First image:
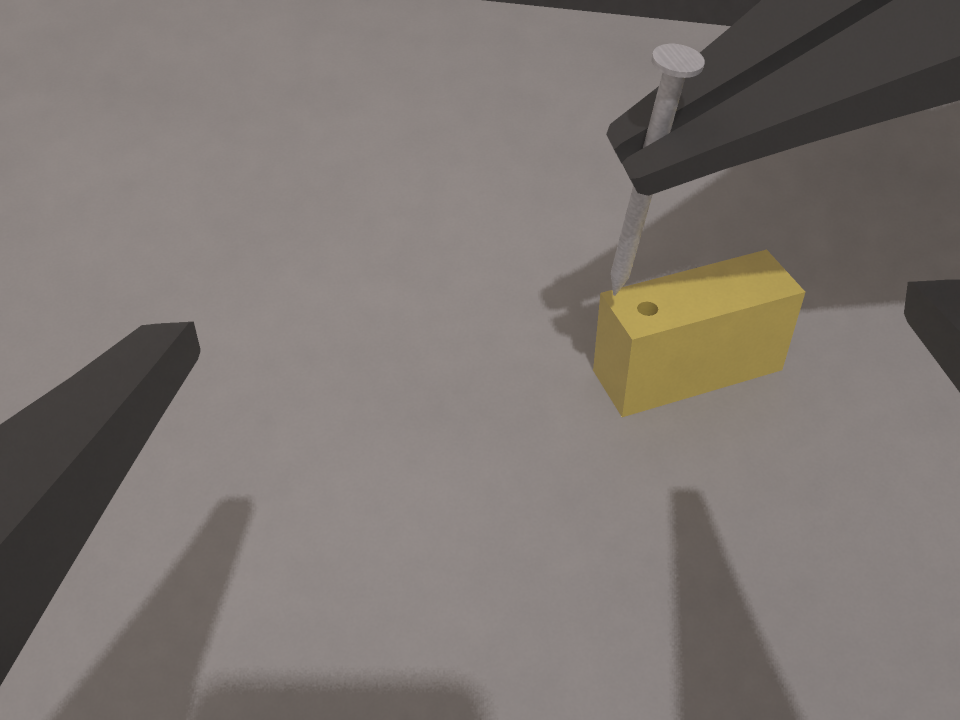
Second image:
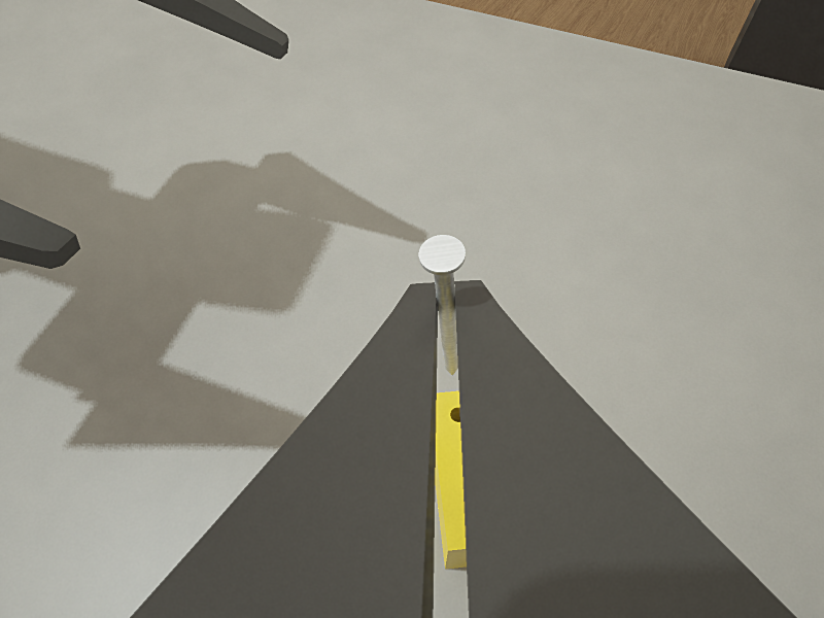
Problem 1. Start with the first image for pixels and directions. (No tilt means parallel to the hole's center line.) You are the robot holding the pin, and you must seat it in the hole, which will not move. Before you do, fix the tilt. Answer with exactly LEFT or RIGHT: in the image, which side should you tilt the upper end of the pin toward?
LEFT
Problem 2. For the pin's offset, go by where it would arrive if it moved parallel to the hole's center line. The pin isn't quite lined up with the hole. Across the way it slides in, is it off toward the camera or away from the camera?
toward
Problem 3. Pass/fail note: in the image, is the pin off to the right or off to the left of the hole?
Off to the left
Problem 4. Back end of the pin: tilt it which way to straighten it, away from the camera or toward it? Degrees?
Away from the camera, 2°
